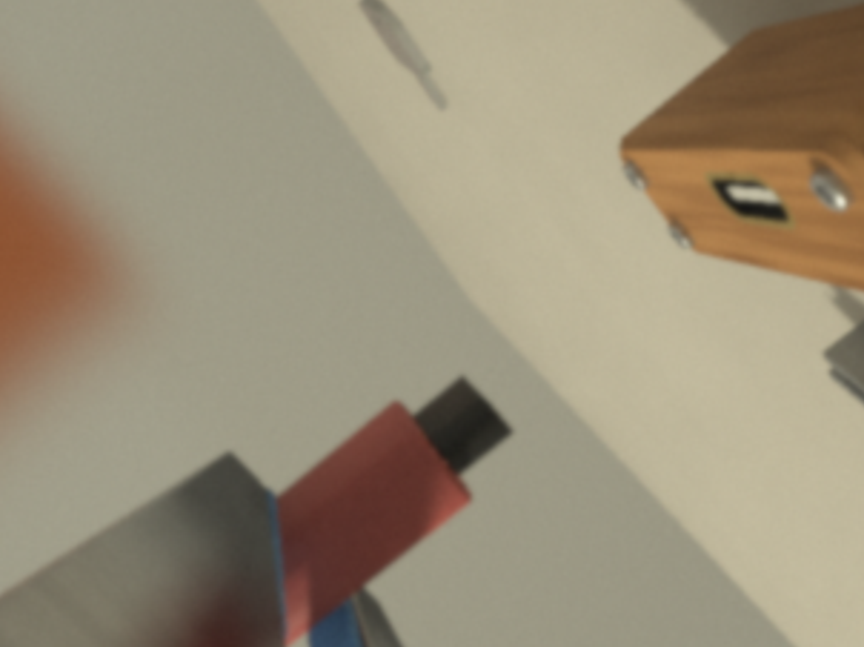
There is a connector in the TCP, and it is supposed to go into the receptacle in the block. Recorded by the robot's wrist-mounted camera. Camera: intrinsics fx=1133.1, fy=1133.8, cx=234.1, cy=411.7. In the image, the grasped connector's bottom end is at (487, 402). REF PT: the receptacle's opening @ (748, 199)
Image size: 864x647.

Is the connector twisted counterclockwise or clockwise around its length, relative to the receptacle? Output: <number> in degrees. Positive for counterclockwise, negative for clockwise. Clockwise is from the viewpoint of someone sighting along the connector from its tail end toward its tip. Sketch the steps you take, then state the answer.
Across its tip, its midline runs from (472, 383) to (502, 420)
Matched to the receptacle, that would run from (472, 383) to (502, 420)
So it's rolled about 0°
Answer: 0

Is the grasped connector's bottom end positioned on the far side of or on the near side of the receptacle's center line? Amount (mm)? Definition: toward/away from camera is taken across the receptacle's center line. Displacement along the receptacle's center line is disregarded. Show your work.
Tip at (487, 402), receptacle at (748, 199)
Gap along the axis ≈ 36.4 mm
Pushed straight in, it lands at (753, 190)
Its miss has a component of 10.2 px to the near side
Scale that way ≈ 2.82 px/mm
Offset = 10.2 / 2.82 = 3.6 mm
Answer: near side, 3.6 mm

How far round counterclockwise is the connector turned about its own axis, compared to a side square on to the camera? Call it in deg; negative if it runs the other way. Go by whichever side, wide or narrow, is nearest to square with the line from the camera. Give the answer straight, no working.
-17

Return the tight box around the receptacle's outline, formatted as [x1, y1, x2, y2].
[711, 178, 789, 222]

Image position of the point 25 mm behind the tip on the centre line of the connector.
(318, 538)

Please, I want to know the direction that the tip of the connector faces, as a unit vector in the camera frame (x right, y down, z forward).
[0.76, -0.64, -0.15]

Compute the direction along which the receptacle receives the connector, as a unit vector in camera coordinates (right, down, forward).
[0.76, -0.63, -0.15]
